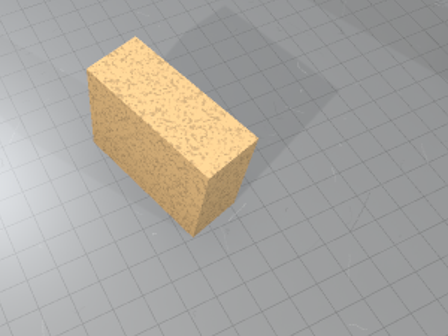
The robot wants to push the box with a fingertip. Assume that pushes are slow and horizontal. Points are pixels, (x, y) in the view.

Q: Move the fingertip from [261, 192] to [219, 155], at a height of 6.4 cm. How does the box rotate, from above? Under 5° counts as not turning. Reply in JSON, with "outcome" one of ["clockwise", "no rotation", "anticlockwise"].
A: {"outcome": "no rotation"}
